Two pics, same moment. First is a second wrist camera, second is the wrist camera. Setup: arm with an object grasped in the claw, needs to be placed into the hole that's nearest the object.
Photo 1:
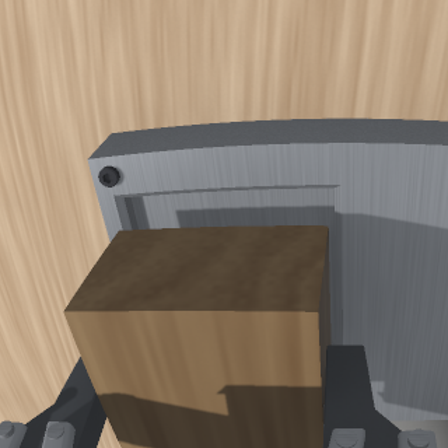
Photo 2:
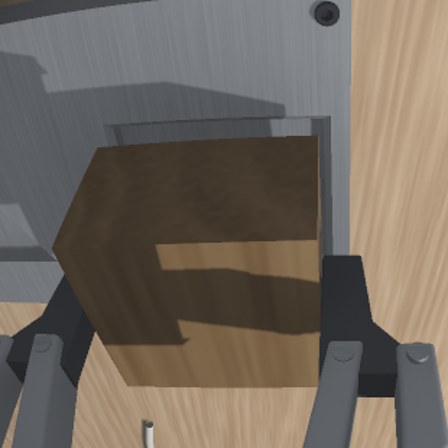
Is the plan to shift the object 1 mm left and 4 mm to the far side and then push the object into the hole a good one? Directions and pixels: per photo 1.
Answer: Not yet. That move goes the wrong way. Swing the object's back end 2.5° right and 2.0° to the far side, pivoting on its leading end. Move the object 1 mm left and 4 mm to the near side. Then guide it straight in.
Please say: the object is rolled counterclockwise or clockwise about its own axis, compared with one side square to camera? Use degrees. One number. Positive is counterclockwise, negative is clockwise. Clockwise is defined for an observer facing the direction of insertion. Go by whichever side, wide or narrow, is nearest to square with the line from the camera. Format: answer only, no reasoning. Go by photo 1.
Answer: 21.3
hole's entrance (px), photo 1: (236, 282)
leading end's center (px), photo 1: (231, 313)
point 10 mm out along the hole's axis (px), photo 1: (230, 303)
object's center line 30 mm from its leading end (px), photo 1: (209, 389)
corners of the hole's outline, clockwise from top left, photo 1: (121, 201), (334, 191), (336, 352), (165, 353)
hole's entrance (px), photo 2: (226, 210)
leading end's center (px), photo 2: (219, 223)
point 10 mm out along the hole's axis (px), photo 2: (220, 233)
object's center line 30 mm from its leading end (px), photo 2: (205, 309)
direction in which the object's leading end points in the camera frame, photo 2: [-0.03, -0.75, 0.66]
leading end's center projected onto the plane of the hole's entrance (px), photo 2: (225, 200)
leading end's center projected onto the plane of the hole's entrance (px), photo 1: (237, 291)
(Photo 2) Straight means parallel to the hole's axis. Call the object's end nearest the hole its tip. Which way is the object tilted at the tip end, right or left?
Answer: Left
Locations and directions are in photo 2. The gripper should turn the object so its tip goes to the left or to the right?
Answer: So the tip goes to the right.
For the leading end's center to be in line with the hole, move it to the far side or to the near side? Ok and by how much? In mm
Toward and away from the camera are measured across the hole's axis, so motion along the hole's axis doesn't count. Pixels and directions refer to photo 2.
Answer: far side, 4 mm
